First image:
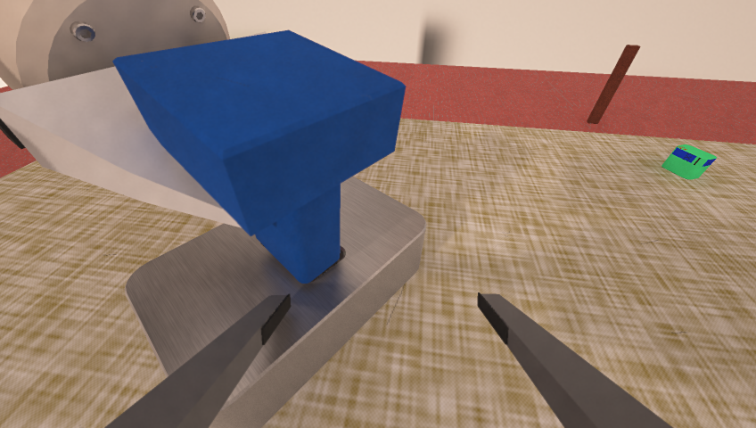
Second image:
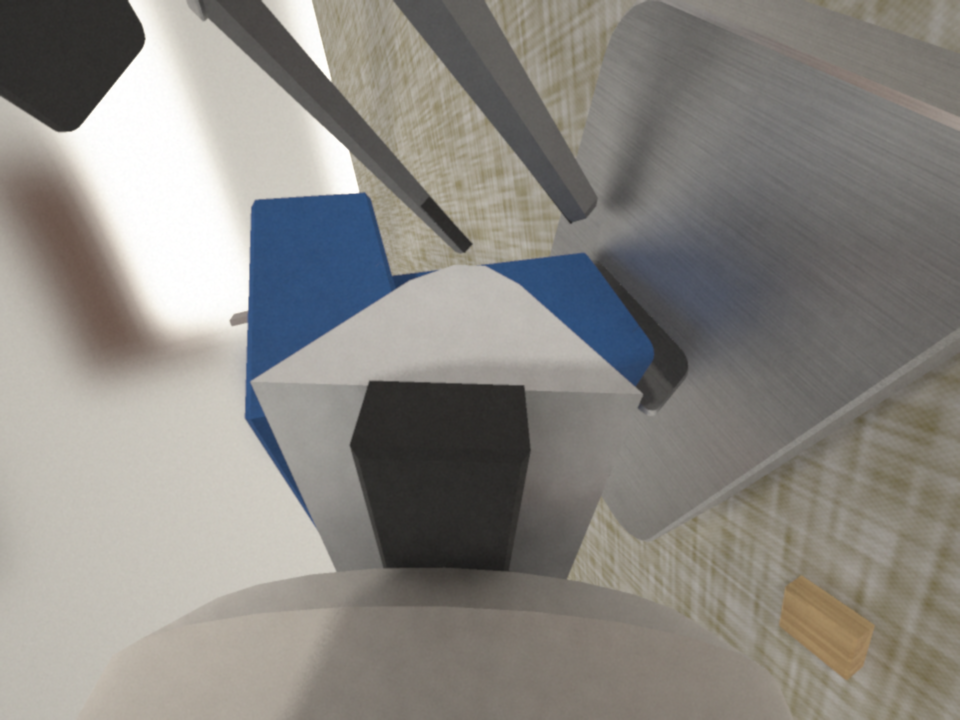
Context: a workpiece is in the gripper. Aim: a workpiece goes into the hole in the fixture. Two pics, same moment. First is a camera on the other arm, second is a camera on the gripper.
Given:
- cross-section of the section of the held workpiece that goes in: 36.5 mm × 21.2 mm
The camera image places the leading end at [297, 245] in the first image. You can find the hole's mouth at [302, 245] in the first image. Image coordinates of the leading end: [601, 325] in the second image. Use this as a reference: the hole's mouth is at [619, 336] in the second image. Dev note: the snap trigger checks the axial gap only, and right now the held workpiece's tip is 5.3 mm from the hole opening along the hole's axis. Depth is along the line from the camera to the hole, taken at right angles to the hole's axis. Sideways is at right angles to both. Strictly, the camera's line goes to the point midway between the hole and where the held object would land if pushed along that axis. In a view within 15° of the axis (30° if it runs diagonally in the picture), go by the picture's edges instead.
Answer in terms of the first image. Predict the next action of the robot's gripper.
Tilt the workpiece's back end 3 degrees to the left and 7 degrees away from the viewer, pivoting on its leading end. Move the workpiece 1.9 mm to the right and 4.2 mm away from the viewer. Then push it straight in.
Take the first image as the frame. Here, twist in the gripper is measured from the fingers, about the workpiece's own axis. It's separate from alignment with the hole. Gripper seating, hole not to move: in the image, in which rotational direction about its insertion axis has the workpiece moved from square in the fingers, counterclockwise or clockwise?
Clockwise
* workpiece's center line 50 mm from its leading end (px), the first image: [281, 151]
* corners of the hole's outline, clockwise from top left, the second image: [591, 257], [691, 364], [648, 417], [569, 317]
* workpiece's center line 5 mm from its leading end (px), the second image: [583, 328]
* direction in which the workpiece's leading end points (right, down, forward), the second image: [0.95, -0.17, 0.26]
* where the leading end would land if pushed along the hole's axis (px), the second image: [617, 320]
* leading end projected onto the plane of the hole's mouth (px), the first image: [299, 253]
